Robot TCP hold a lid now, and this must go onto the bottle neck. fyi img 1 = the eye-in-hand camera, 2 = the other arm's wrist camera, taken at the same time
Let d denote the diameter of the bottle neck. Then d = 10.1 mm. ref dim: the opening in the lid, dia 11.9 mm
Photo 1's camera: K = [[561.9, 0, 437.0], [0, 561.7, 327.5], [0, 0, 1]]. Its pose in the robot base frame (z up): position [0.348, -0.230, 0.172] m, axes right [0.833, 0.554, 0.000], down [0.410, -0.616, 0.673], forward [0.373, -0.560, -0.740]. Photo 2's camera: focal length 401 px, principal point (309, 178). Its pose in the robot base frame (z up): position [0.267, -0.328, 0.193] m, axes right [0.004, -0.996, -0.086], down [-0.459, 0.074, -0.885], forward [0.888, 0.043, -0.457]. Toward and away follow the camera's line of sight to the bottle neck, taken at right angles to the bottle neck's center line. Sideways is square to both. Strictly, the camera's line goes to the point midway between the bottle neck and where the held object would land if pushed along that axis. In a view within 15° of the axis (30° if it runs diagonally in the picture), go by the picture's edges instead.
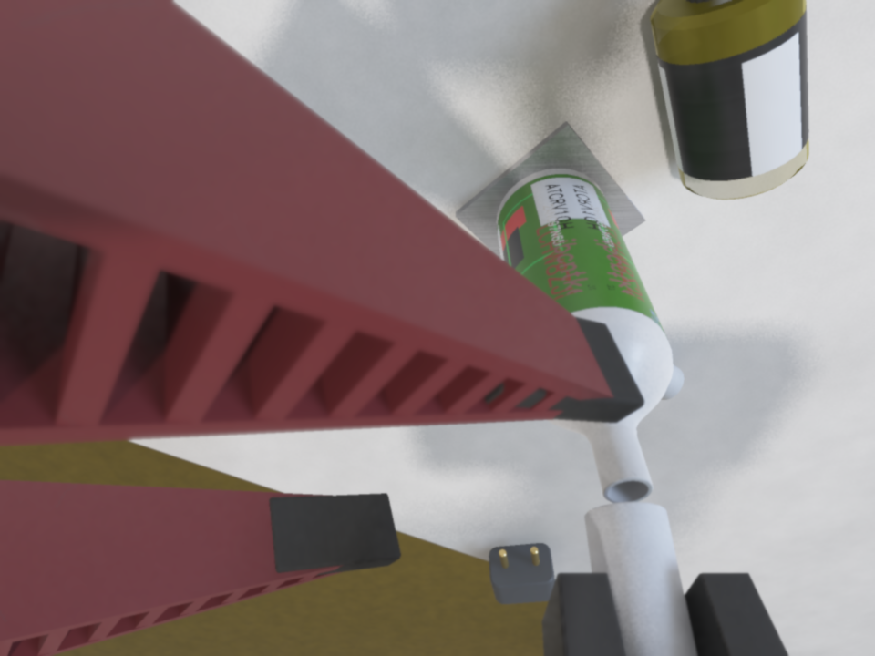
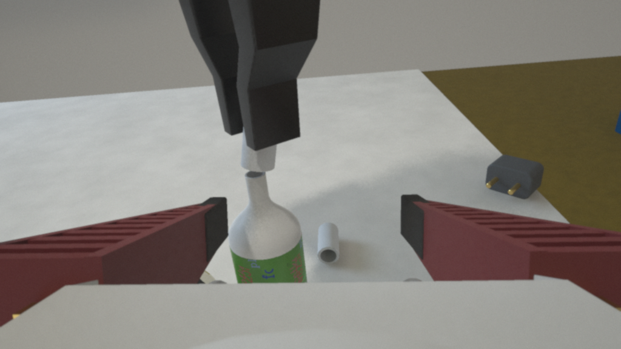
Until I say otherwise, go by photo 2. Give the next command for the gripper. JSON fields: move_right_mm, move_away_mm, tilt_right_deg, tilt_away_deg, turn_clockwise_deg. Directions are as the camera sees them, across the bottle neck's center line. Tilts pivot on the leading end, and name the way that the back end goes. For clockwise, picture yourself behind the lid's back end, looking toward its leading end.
{"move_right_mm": -1.9, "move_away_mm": 0.8, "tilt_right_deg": -13, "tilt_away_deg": -5, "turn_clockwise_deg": 0}
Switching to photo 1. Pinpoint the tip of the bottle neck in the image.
(628, 491)
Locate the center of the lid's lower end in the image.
(624, 513)
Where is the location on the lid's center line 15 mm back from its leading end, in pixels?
(638, 594)
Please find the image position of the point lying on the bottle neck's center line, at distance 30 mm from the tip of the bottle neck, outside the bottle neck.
(673, 652)
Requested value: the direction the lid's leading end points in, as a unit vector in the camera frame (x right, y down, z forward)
[0.01, -0.83, 0.56]
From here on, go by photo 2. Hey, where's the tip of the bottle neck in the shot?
(255, 173)
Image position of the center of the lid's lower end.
(257, 166)
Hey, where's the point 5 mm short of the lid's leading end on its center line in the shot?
(258, 156)
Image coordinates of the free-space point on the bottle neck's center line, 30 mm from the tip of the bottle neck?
(245, 113)
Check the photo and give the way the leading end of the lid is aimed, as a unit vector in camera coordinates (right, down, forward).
[-0.12, 0.93, 0.34]
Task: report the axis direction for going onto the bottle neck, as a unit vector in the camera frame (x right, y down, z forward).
[0.09, 0.89, 0.46]
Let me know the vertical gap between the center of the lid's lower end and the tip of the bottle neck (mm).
4.0
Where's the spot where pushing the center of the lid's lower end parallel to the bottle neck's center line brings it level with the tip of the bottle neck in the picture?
(259, 173)
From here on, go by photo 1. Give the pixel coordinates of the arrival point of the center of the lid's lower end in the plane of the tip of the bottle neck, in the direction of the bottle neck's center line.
(619, 495)
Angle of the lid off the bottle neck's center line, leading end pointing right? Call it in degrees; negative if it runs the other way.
5
